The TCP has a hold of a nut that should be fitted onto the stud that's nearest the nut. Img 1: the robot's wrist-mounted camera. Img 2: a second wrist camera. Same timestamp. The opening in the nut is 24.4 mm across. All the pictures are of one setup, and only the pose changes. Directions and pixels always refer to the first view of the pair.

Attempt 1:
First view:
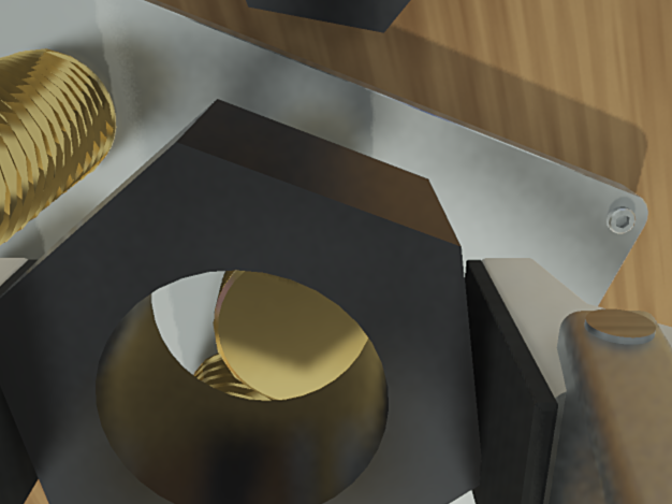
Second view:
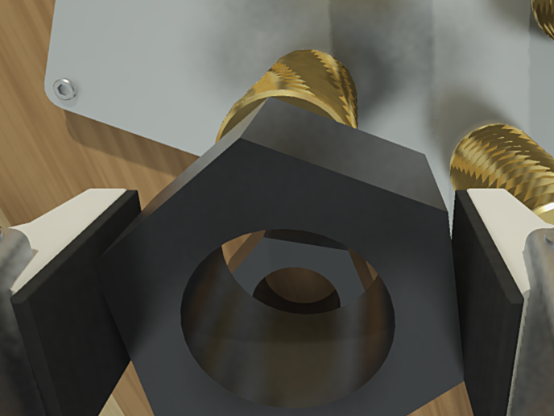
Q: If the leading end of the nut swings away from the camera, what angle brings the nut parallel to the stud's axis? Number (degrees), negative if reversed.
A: 0
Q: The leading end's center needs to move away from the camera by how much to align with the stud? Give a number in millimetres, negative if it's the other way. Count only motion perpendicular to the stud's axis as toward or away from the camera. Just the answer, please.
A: 8.2
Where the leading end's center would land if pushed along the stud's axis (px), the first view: (271, 266)
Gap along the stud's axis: 11.5 mm

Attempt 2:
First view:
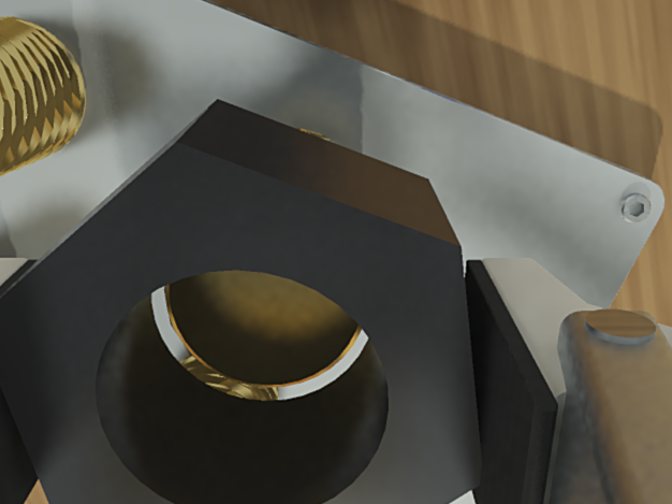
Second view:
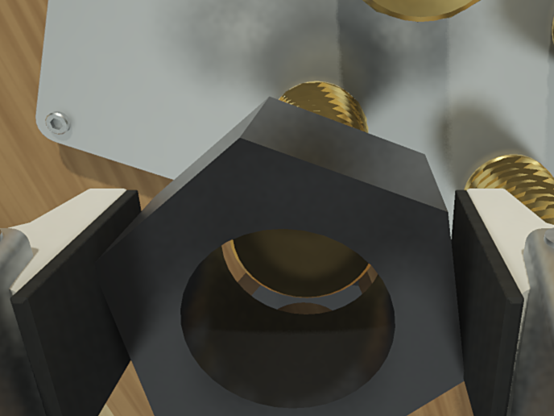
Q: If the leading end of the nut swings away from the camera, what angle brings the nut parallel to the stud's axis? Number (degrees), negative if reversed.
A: 3
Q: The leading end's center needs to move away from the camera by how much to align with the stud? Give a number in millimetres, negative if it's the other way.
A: 0.0
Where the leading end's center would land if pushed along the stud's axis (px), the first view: (265, 298)
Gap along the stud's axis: 2.1 mm

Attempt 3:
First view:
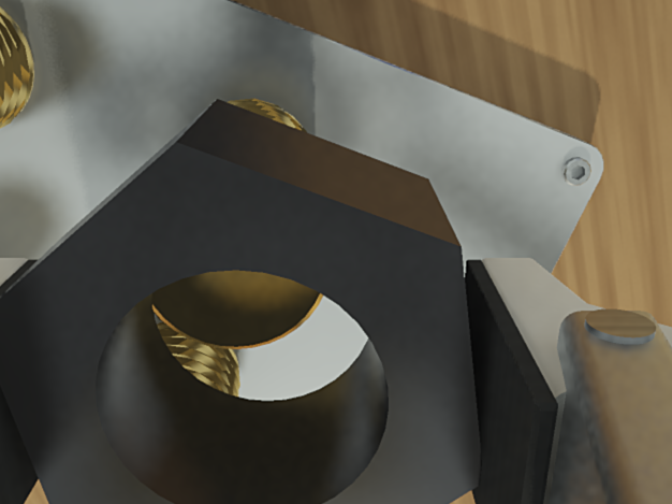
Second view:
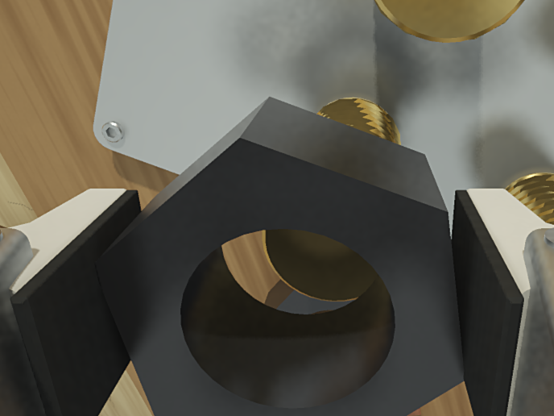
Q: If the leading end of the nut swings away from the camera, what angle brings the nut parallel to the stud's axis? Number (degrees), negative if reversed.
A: 2
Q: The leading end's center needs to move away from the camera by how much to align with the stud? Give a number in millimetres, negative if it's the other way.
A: -2.2
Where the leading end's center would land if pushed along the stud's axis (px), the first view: (265, 284)
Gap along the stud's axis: 6.1 mm
